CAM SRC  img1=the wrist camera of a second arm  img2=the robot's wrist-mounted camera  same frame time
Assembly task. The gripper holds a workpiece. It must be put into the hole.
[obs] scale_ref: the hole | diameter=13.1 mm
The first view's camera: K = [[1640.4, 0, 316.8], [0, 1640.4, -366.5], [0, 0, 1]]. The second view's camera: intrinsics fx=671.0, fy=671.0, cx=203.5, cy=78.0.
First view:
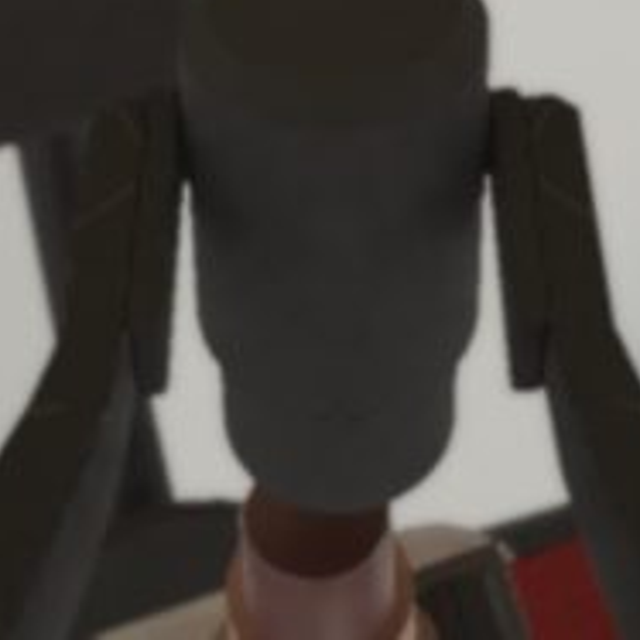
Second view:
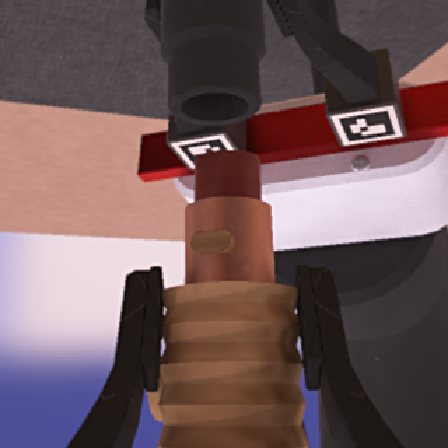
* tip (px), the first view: [315, 511]
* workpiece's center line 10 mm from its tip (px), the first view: [320, 595]
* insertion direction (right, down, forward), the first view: [-0.01, -0.90, -0.43]
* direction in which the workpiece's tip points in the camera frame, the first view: [-0.04, -0.91, -0.41]
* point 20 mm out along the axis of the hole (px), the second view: [217, 209]
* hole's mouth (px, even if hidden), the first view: [339, 409]
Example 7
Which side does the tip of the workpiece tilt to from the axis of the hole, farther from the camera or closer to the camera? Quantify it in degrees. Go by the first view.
farther, 1.0 degrees
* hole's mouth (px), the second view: [214, 107]
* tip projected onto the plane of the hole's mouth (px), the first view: [313, 417]
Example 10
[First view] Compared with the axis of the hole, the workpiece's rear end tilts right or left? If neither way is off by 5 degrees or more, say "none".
none
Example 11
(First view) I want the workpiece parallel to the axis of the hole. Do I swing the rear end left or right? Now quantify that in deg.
left, 1.3 degrees
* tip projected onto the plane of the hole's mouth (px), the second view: [225, 107]
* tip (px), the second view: [227, 160]
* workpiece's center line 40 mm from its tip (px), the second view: [231, 401]
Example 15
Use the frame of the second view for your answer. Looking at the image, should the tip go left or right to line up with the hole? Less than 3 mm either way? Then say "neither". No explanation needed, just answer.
neither
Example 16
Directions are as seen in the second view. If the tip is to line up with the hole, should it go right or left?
left
